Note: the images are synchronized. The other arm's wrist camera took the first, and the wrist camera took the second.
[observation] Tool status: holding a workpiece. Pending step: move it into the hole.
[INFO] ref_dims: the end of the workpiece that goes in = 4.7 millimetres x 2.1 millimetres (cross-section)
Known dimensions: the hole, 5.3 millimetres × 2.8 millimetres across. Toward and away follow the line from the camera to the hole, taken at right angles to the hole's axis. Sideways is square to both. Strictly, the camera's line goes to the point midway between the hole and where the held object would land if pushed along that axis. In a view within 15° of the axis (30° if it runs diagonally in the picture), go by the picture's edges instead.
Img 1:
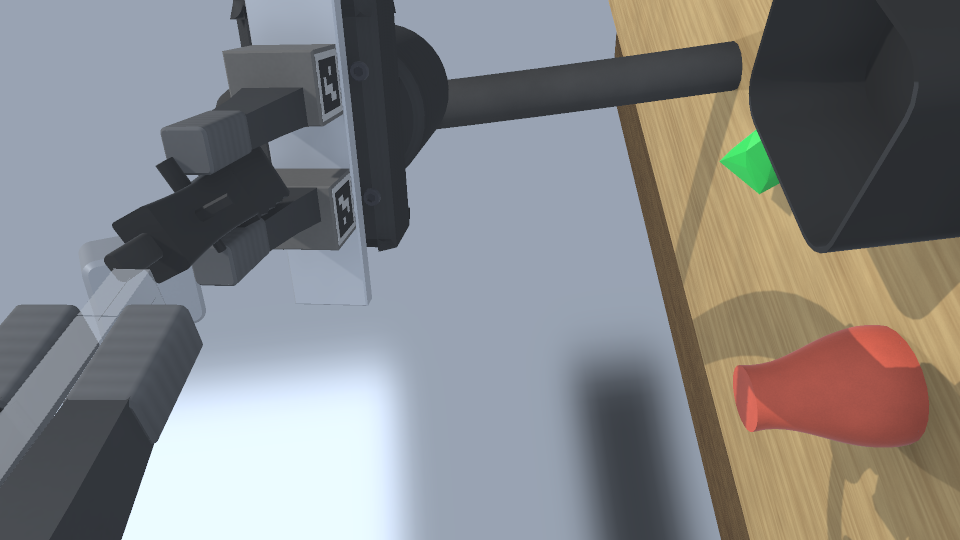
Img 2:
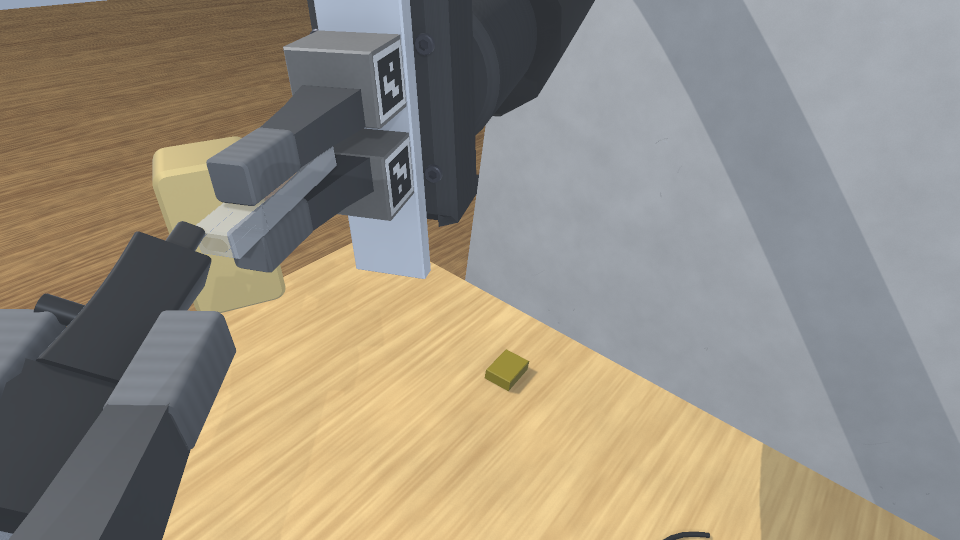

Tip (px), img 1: x=116, y=268
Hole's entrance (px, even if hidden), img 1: x=143, y=287
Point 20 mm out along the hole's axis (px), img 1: x=197, y=210
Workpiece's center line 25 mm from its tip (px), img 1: x=203, y=211
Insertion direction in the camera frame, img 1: [-0.04, 0.64, -0.77]
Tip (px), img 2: x=191, y=228
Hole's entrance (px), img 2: x=214, y=244
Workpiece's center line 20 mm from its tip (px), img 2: x=138, y=309
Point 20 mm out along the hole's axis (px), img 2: x=131, y=318
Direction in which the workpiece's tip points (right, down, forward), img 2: [0.01, -0.63, 0.78]
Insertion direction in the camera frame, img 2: [0.28, -0.57, 0.77]
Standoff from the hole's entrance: 1.2 mm
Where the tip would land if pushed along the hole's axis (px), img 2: x=196, y=225
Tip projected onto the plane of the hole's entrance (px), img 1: x=112, y=274
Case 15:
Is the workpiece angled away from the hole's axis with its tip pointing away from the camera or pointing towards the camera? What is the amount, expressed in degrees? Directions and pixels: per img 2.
10.2° away
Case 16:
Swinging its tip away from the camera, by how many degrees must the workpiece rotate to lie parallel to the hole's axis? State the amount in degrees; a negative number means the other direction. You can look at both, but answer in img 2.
-10.2
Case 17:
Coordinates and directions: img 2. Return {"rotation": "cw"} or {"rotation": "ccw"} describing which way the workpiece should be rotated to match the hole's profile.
{"rotation": "ccw"}
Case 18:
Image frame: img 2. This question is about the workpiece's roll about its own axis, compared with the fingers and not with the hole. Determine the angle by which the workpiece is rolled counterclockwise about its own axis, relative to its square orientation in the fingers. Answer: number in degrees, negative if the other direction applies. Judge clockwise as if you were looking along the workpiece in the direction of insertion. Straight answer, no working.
-26.4
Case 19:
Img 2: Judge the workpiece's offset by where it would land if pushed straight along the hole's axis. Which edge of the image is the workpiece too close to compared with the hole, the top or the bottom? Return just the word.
top
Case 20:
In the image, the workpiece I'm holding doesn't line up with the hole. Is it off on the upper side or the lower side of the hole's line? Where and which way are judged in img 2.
upper
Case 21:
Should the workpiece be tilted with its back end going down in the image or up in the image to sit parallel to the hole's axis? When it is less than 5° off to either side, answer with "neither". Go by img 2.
Up
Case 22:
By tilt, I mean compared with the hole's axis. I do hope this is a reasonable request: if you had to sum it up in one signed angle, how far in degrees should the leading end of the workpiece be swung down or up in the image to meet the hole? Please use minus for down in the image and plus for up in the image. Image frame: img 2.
-11.6°
